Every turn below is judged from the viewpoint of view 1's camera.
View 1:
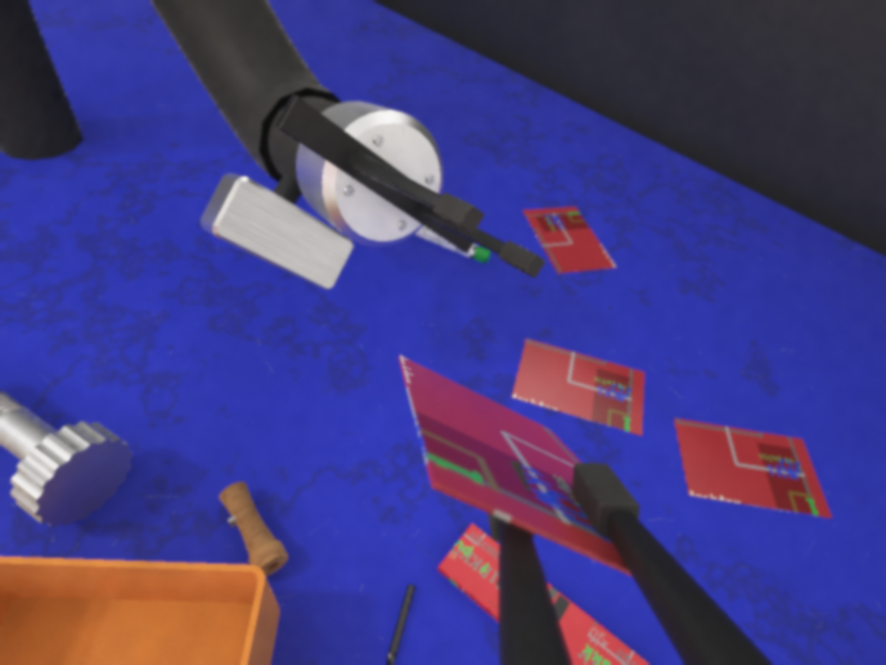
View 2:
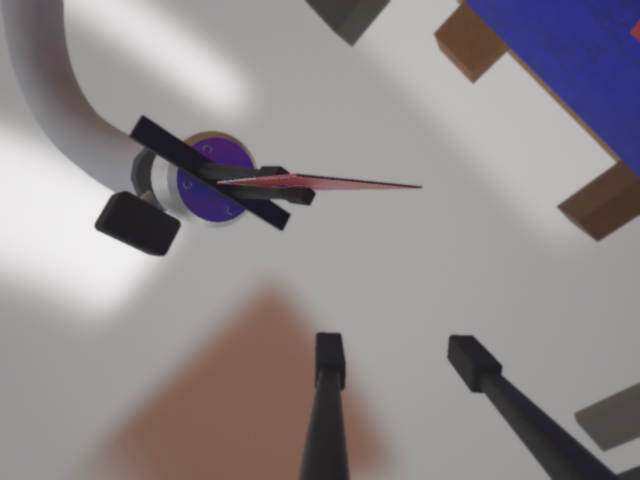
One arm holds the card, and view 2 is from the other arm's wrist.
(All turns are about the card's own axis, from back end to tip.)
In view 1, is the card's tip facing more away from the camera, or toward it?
away
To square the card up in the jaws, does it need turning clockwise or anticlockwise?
anticlockwise
